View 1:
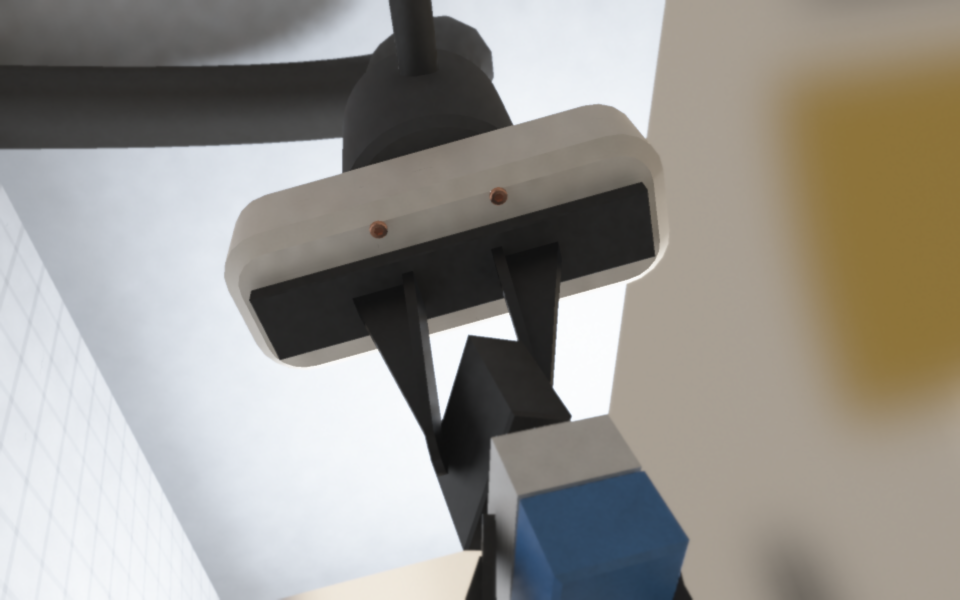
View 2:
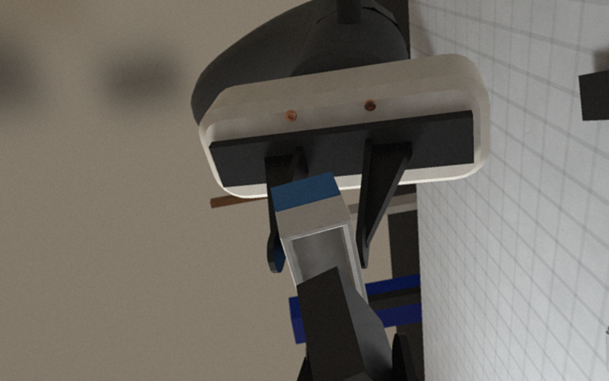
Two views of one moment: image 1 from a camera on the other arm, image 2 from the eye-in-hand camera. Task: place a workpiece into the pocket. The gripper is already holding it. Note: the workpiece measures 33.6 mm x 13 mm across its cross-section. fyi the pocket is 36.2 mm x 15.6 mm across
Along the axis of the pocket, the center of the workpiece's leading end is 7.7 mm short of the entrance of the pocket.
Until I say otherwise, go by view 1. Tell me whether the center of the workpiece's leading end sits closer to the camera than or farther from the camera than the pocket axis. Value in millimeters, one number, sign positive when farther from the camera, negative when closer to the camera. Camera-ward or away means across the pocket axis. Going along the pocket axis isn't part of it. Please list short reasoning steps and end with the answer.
View 1: leading end at (517, 487), pocket at (541, 505)
View 2: leading end at (341, 303), pocket at (329, 280)
Let g be the gap along the axis, d the offset away from view 1's camera, and s the offset to the right in view 1
s ≈ -2.5 mm
In view 1 it looks 5.1 mm out along the axis: 0.81 g - 0.58 d - 0.01 s = 5.1
In view 2 it looks 7.4 mm out along the axis: 0.69 g + 0.67 d - 0.27 s = 7.4
Solving: g = 7.7 mm, d = 2.1 mm
So: 2.1
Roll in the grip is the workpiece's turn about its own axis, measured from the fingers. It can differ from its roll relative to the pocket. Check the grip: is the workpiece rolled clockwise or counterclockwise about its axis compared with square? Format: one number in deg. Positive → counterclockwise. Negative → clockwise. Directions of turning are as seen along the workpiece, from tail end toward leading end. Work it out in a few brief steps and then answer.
Across its leading end, its midline runs from (490, 485) to (544, 488)
Square in the fingers, that would run from (489, 498) to (544, 476)
So it's rolled about 31° counterclockwise
So: 31
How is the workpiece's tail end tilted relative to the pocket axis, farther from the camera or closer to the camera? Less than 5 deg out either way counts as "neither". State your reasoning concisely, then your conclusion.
Leading end at (517, 487)
30 mm back along its center line: (475, 403)
If it were straight, that would be at (472, 389)
The difference has a component of 13.5 px farther from the camera
At about 3.12 px/mm, that's 13.5 / 3.12 = 4.3 mm
Its tail end leans asin(4.3 / 30) = 8° that way, so its leading end points closer to the camera
So: farther
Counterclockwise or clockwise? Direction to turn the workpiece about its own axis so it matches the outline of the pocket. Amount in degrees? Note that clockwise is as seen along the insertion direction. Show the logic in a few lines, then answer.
Across its leading end, its midline runs from (490, 485) to (544, 488)
Matched to the pocket, that would run from (489, 493) to (545, 481)
So it's rolled about 17° counterclockwise
So: clockwise, 17 deg
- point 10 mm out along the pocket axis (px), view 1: (522, 467)
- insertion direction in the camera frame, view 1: [0.30, 0.55, -0.78]
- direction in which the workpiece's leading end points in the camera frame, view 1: [0.28, 0.44, -0.86]
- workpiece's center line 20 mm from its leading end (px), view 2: (357, 363)
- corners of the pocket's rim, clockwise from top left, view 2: (291, 243), (343, 228), (361, 313), (316, 325)
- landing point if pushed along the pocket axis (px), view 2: (335, 285)
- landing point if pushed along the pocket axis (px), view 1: (531, 517)
